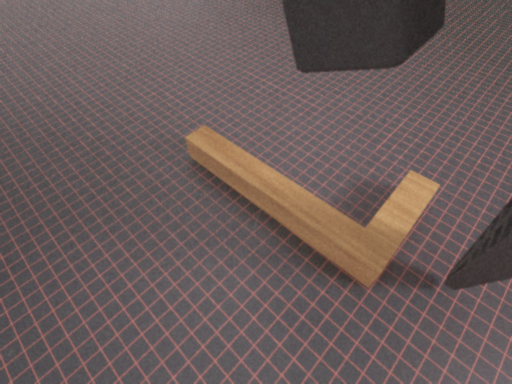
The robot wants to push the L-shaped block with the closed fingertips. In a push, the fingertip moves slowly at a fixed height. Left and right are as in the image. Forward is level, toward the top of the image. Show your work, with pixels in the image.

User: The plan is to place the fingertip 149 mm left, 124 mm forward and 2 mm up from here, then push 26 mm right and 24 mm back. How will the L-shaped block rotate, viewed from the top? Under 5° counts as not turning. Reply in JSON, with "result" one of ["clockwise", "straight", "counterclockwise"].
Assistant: Center of mass: (306, 199)
Path: (191, 124) to (222, 145)
The line of the push goes through the center of mass.
That leaves almost no lever to turn it.
Answer: {"result": "straight"}
